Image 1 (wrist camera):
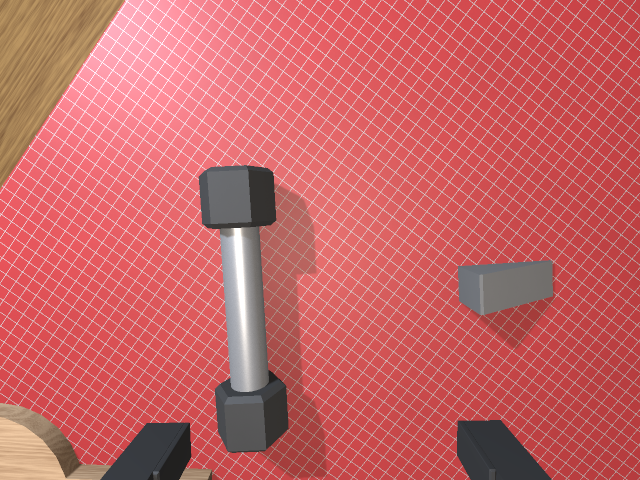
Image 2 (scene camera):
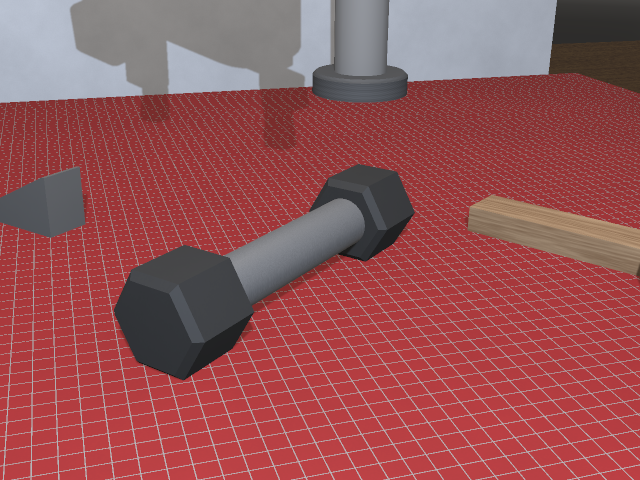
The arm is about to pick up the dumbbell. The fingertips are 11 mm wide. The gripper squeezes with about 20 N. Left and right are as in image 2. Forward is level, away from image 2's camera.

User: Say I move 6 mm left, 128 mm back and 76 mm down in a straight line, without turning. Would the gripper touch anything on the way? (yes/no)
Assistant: no
